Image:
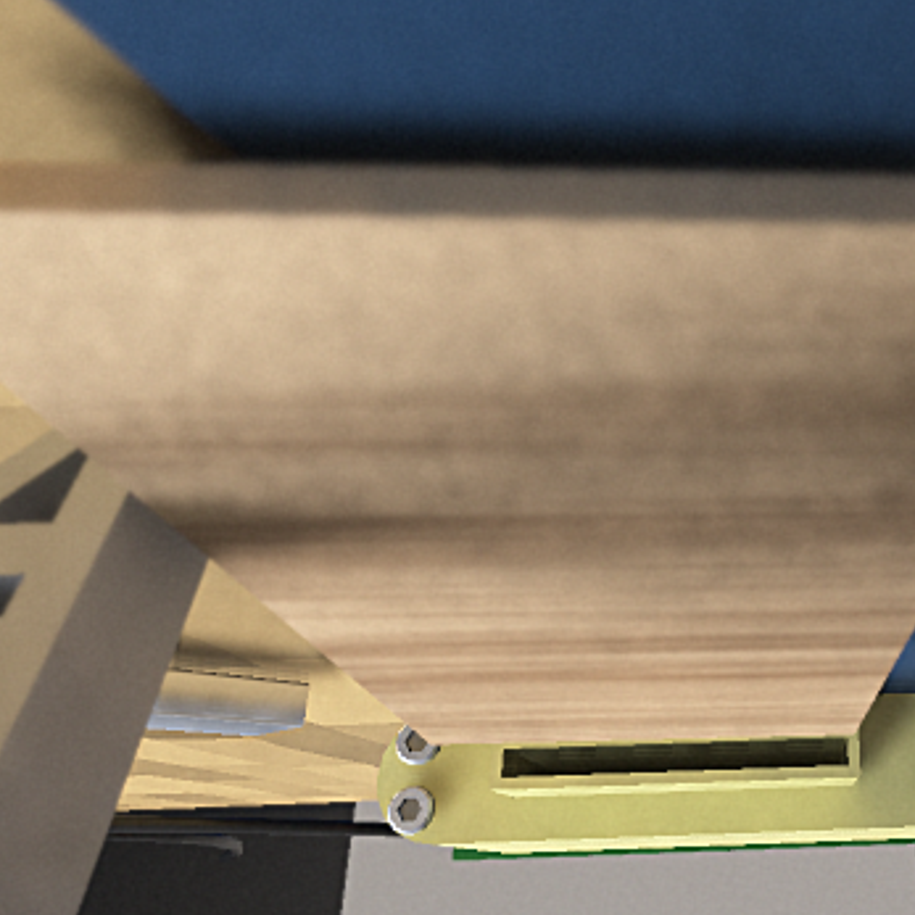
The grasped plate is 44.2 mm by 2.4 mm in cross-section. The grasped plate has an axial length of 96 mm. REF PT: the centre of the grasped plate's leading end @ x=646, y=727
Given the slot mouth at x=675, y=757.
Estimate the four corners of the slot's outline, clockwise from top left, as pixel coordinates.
x=503, y=748, x=847, y=736, x=848, y=765, x=500, y=777
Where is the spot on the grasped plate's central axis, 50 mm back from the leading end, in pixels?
x=609, y=588
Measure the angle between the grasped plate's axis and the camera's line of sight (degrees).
11°
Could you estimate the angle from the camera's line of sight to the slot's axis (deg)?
8°
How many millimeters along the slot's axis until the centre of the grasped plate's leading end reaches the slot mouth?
Can't tell exactly when looking along the axis: roughly 25 to 43 mm. A look from the side would help.
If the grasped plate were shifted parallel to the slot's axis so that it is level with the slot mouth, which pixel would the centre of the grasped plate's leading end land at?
x=676, y=758
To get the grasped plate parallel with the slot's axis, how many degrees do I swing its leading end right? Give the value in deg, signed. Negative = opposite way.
4
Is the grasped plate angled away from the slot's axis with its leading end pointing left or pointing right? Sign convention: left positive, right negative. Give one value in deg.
4
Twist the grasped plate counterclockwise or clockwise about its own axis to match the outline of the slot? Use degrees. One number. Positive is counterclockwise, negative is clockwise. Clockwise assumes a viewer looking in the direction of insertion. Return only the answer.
0
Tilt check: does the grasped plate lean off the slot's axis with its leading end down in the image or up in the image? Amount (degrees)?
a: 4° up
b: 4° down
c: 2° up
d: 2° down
b
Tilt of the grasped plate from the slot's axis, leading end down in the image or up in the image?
Down
